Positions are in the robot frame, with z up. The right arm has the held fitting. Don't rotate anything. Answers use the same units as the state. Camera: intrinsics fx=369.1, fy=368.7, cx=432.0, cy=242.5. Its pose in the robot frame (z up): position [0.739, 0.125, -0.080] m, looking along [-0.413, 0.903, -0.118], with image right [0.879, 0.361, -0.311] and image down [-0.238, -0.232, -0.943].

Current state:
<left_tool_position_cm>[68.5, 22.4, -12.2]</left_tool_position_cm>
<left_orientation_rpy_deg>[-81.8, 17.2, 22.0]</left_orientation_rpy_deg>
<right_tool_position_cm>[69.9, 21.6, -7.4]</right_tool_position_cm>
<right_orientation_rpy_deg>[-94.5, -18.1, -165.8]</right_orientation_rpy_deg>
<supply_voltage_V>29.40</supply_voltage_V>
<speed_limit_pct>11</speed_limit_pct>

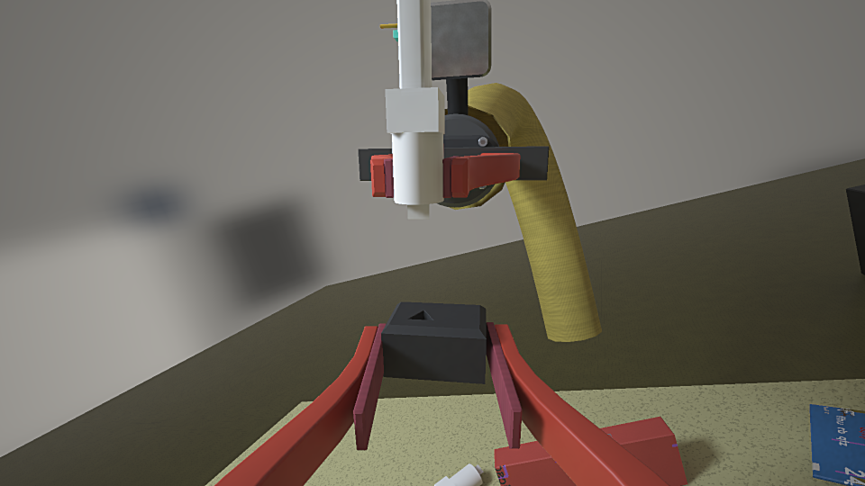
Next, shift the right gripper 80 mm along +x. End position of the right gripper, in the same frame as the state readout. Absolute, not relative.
[77.9, 21.6, -7.4]

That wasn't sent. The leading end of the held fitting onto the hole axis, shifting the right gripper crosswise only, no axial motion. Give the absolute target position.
[69.9, 21.6, -7.4]
